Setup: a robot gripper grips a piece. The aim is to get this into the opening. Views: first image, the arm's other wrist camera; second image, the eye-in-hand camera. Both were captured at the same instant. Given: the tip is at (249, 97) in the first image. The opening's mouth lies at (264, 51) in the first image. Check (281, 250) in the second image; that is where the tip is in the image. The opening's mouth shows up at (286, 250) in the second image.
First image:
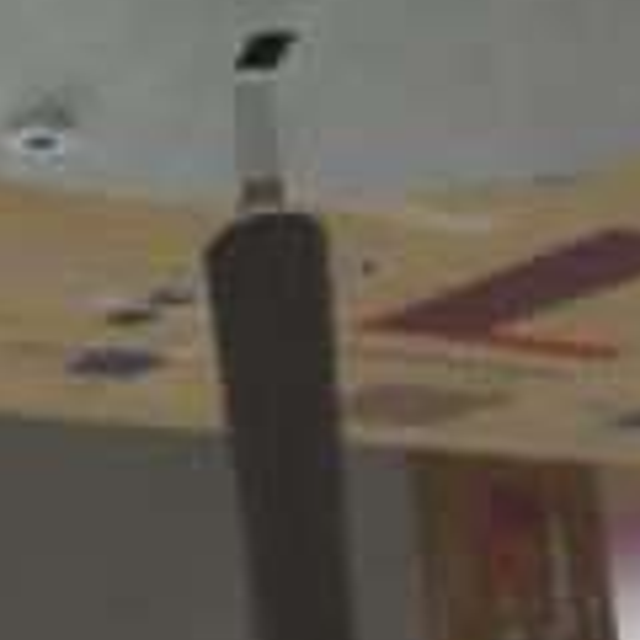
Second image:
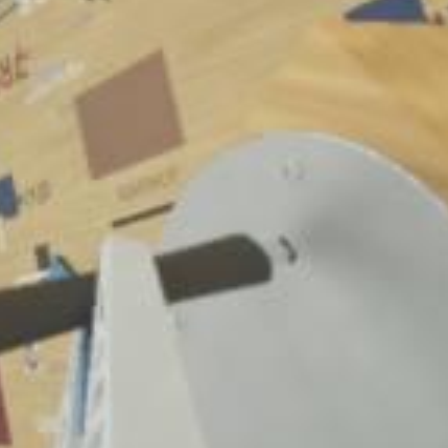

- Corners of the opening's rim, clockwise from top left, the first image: (253, 33), (299, 31), (276, 68), (231, 71)
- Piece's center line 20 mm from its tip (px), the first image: (283, 428)
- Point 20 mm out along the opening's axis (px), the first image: (303, 378)
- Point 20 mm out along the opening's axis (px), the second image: (213, 267)
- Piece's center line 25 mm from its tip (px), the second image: (188, 273)
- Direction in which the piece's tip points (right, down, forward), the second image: [0.76, -0.06, 0.65]
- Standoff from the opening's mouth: 3 mm
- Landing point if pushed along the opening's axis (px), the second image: (292, 247)
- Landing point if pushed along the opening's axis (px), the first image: (244, 48)
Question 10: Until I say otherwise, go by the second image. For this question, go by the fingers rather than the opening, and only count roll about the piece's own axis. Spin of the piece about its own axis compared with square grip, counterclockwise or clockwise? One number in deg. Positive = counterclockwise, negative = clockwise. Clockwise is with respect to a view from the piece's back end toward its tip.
2
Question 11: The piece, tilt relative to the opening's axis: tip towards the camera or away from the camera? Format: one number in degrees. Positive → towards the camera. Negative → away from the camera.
-1
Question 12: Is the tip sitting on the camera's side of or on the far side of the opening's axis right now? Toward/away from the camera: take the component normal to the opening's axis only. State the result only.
Camera's side
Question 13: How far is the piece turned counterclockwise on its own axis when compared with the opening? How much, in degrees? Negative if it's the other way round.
10
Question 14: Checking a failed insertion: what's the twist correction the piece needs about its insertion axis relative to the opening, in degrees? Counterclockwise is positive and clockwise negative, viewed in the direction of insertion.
-10°
